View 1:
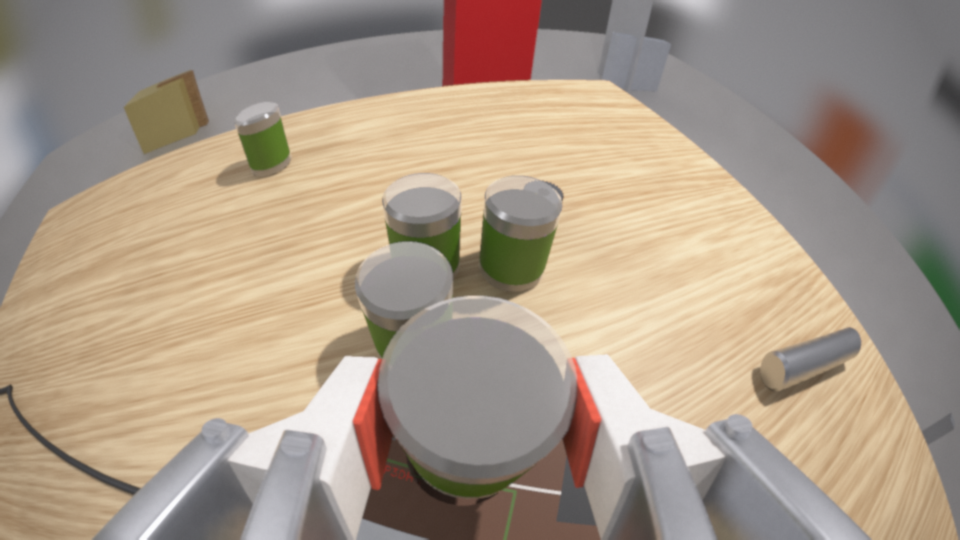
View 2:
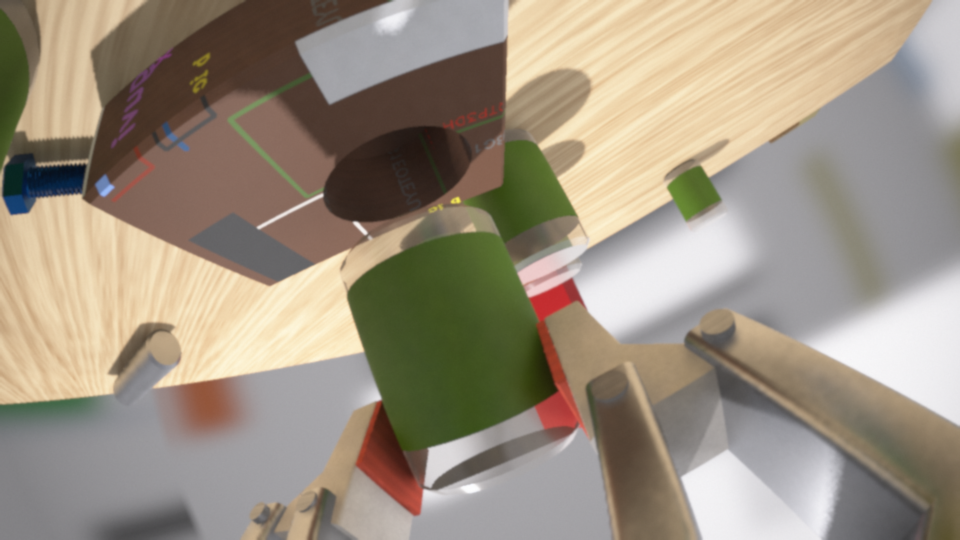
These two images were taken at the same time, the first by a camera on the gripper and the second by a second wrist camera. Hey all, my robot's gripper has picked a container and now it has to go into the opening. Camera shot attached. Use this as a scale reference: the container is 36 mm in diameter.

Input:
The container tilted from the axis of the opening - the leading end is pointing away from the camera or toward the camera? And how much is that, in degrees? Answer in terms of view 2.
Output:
0°

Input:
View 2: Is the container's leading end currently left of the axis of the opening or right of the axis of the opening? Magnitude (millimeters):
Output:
2 mm left

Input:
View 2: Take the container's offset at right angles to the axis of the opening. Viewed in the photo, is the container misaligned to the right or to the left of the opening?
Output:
Left

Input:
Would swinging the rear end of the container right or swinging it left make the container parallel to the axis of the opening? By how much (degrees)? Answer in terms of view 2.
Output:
0°

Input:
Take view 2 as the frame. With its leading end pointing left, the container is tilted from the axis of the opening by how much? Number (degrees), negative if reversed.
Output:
0
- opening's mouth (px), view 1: [462, 451]
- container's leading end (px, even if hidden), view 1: [469, 440]
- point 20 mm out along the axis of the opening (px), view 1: [463, 437]
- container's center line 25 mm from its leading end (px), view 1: [473, 415]
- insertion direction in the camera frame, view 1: [-0.06, 0.65, 0.76]
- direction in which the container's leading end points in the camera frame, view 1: [-0.06, 0.64, 0.77]
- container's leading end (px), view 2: [414, 244]
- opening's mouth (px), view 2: [399, 180]
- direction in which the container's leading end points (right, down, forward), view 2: [-0.38, -0.89, 0.25]
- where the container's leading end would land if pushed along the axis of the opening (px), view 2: [392, 184]
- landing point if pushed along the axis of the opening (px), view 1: [468, 451]
